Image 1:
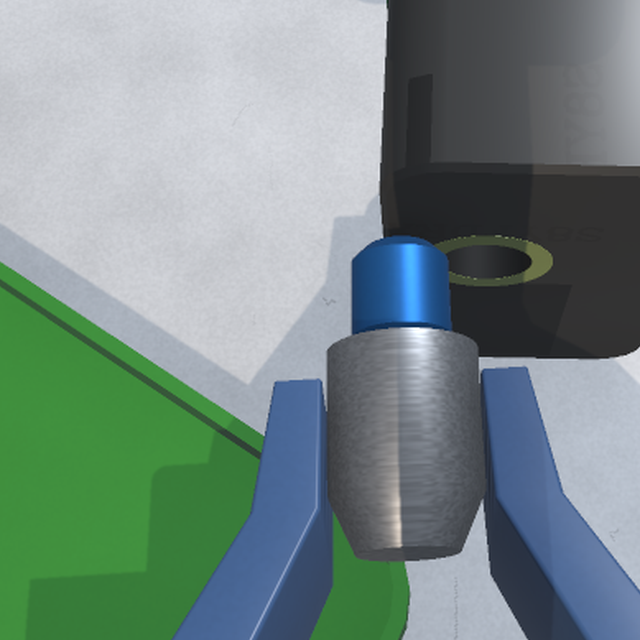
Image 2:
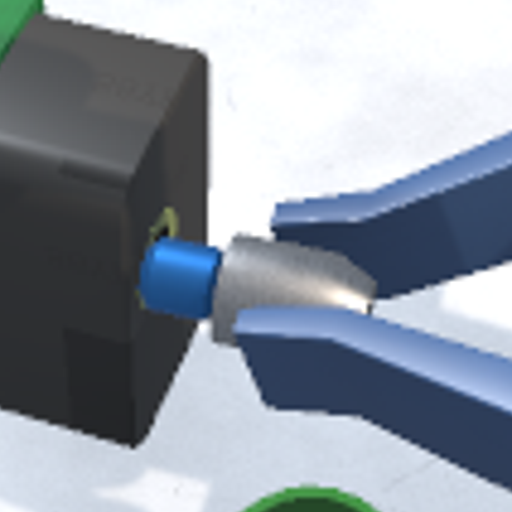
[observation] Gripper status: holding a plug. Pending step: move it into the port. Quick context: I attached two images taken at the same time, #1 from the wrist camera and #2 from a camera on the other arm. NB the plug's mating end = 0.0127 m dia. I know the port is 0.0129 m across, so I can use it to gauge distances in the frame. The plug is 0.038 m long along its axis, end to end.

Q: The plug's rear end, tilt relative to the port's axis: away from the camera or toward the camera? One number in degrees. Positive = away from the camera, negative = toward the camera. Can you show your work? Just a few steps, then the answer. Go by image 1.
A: If it were straight, the plug would be seen about 67° from end-on
It's seen about 67° from end-on
Its rear end leans 67 - 67 = 0°
Answer: 0
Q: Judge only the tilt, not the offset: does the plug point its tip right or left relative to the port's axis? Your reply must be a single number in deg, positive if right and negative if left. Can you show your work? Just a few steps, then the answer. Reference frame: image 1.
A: Tip at [399, 249]
30 mm back along its center line: [406, 480]
If it were straight, that would be at [390, 481]
The difference has a component of 15.8 px right
At about 8.36 px/mm, that's 15.8 / 8.36 = 1.9 mm
Its rear end leans asin(1.9 / 30) = 4° that way, so its tip points left
Answer: -4
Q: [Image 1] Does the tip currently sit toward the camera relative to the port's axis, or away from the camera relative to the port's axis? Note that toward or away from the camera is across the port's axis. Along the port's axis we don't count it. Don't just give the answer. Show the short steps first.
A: Image 1: tip at [399, 249], port at [486, 262]
Image 2: tip at [146, 271], port at [157, 259]
Let g be the gap along the axis, d the offset away from image 1's camera, and s the offset to the right in image 1
s ≈ -11.9 mm
In image 1 it looks -1.6 mm out along the axis: 0.93 g + 0.37 d + 0.02 s = -1.6
In image 2 it looks 2.4 mm across the axis (down is positive): 0.64 d - 0.77 s = 2.4
Solving: g = 2.7 mm, d = -10.6 mm
Answer: Toward
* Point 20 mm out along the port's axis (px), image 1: [486, 401]
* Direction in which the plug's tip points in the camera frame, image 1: [-0.05, -0.90, 0.43]
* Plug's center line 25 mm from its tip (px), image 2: [289, 301]
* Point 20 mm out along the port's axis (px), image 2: [263, 287]
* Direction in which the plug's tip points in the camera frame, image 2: [-0.95, -0.23, 0.22]
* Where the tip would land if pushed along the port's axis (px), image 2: [132, 267]
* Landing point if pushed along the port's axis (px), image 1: [399, 230]
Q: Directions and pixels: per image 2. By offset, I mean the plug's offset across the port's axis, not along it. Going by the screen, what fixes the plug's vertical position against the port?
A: Bring it higher
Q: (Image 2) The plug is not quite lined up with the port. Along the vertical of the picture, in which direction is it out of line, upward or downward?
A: Downward
